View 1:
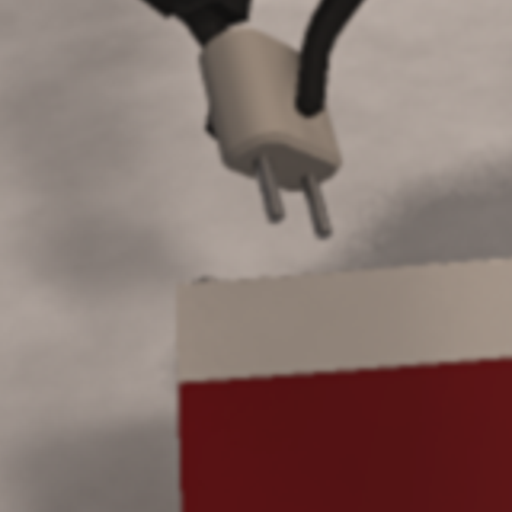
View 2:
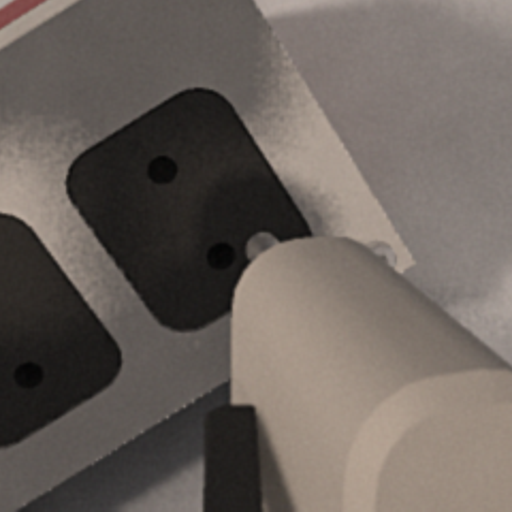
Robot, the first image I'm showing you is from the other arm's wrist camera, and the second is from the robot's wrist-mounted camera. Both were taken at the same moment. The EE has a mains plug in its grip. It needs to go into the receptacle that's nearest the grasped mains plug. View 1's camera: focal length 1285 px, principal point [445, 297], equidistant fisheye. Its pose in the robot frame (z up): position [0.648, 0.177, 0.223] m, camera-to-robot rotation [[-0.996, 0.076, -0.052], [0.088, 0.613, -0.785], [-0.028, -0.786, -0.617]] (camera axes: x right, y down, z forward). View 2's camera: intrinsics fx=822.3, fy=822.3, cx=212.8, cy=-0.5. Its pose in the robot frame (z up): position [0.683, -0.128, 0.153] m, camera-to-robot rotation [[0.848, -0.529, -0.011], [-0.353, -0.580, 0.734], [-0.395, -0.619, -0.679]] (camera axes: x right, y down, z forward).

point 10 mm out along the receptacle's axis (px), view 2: [197, 242]
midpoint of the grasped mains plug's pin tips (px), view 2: [259, 316]
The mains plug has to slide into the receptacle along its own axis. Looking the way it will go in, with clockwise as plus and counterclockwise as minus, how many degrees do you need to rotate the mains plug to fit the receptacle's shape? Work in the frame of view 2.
-33.0°
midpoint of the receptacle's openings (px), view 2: [192, 213]
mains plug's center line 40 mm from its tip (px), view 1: [264, 88]
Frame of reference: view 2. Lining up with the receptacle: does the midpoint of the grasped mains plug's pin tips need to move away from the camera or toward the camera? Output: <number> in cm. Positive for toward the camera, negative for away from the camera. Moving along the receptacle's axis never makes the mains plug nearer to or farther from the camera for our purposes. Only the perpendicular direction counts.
+0.2
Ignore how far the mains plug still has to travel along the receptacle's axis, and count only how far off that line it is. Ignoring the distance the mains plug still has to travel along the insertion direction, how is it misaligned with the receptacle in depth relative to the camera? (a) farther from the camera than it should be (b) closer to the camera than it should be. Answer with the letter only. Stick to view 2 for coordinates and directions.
a
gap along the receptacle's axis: 3.1 cm
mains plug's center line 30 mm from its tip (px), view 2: [354, 450]
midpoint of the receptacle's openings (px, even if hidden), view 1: [330, 344]
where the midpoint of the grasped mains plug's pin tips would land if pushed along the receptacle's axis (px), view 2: [230, 213]
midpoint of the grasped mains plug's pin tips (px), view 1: [301, 228]
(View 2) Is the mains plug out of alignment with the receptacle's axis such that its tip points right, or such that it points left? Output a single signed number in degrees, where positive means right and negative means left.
-10.0
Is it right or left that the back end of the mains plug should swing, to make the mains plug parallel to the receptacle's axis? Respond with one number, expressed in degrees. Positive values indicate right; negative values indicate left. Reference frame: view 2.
-10.0
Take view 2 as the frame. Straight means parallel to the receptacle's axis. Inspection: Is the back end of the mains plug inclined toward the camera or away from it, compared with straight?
The back end is inclined 4.8° toward the camera.
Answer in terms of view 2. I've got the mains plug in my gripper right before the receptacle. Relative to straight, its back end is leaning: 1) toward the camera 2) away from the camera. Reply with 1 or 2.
1
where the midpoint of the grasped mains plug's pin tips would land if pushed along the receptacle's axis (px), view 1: [307, 351]
